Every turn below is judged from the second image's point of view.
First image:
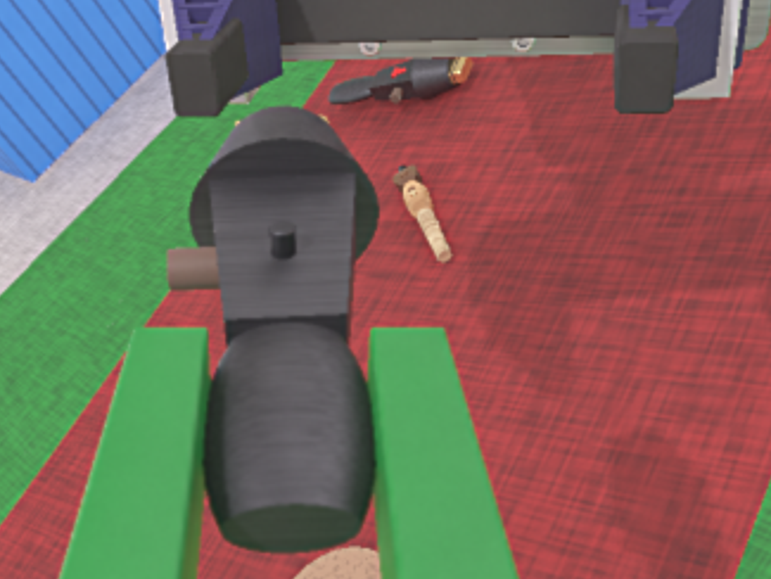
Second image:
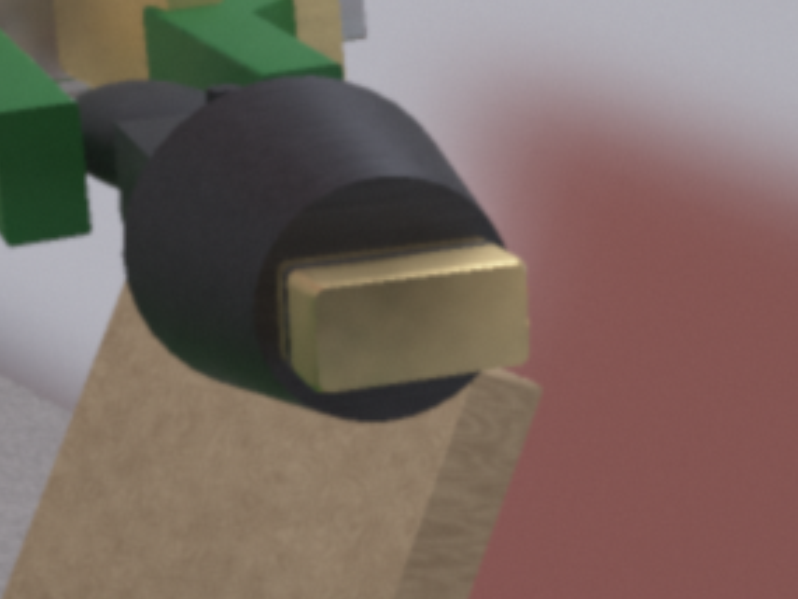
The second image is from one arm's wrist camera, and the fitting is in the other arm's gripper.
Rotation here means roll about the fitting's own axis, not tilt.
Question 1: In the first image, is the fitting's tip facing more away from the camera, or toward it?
Away
